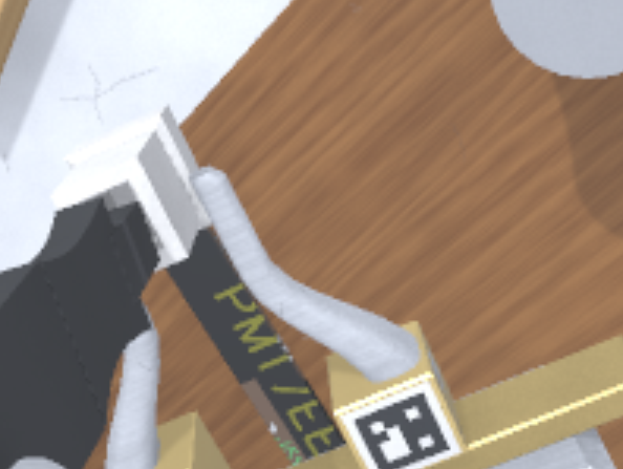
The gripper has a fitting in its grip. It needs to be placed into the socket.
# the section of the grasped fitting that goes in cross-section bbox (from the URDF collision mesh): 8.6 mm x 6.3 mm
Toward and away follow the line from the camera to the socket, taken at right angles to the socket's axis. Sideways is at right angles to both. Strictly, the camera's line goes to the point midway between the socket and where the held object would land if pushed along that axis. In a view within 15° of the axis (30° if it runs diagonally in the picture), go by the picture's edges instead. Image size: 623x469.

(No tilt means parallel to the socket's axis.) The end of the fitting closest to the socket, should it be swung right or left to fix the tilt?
It should be swung left.
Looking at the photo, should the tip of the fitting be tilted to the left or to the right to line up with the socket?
To the left.
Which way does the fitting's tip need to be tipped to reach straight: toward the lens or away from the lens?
Toward the lens, by 2°.
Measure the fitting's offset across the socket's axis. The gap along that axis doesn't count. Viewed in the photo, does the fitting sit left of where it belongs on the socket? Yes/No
No
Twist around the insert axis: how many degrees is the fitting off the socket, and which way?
7°, clockwise
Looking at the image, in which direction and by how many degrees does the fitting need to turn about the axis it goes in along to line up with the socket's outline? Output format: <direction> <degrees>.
counterclockwise 7
